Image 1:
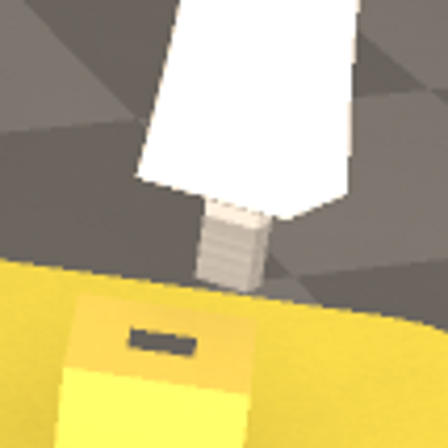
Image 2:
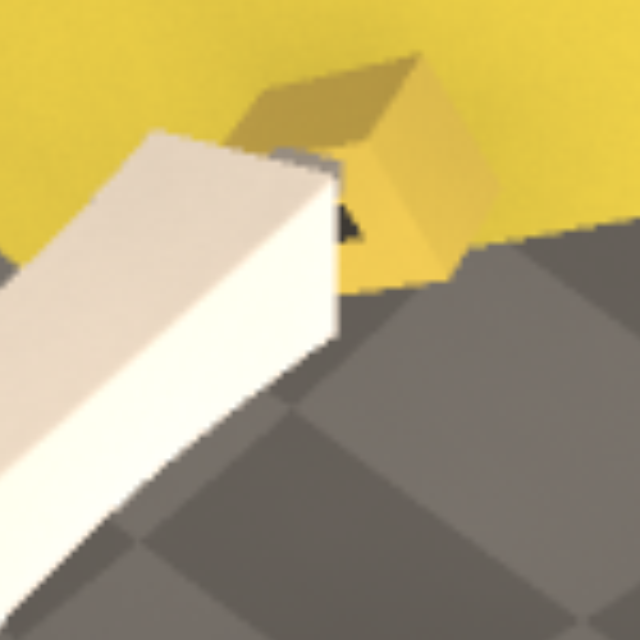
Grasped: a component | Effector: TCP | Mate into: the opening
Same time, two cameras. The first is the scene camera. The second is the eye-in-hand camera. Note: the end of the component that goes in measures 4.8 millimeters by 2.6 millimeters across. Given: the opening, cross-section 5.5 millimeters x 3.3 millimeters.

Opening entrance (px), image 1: [162, 342]
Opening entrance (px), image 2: [323, 226]
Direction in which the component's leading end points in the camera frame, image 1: [-0.10, 0.97, 0.21]
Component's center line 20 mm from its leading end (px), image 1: [262, 49]
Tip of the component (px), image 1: [227, 282]
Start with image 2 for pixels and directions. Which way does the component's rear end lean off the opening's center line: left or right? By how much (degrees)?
Left, 9 degrees
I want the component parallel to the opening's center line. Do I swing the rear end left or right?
Right
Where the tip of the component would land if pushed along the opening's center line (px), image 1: [223, 311]
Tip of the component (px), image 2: [311, 169]
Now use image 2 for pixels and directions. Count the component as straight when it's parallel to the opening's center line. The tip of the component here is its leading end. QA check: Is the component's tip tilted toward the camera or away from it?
The tip is tilted 7° away from the camera.
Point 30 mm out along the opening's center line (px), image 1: [203, 7]
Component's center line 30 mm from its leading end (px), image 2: [38, 413]
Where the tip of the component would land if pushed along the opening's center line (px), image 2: [330, 142]
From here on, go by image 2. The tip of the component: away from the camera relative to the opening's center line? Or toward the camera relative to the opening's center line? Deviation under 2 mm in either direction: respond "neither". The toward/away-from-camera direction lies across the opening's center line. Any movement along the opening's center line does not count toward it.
Toward
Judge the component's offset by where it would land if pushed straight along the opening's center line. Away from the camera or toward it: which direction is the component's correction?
Away from the camera.
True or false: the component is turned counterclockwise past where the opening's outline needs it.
False
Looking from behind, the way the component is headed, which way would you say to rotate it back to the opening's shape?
Counterclockwise.
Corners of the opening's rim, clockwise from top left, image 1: [130, 328], [197, 338], [194, 357], [127, 347]
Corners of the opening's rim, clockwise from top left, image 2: [283, 213], [343, 203], [364, 238], [304, 247]
